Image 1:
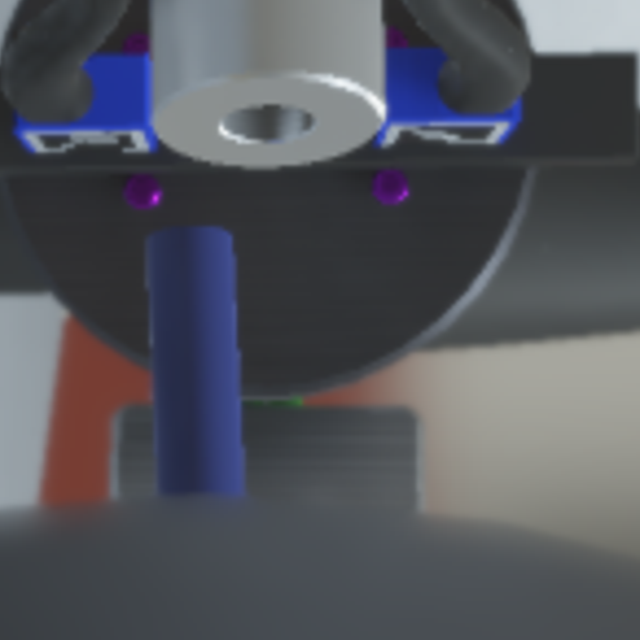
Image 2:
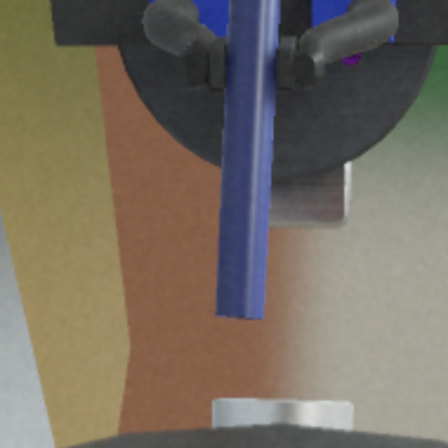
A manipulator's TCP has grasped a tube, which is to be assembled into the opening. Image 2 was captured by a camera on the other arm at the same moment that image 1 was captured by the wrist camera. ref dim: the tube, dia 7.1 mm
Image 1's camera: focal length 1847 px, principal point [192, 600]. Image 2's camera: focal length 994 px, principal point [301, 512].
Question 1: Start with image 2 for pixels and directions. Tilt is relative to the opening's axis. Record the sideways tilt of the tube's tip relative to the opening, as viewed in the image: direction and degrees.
Left, 2°
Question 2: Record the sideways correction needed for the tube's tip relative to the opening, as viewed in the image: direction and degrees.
Right, 2°
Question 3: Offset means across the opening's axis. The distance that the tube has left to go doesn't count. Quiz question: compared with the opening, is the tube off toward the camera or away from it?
Away from it
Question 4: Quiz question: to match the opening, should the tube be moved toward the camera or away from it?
Toward it
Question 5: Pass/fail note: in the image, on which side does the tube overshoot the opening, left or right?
Left
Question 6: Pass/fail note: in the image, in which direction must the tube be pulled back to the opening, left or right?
Right
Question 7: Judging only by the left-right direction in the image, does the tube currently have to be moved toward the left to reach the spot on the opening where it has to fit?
No
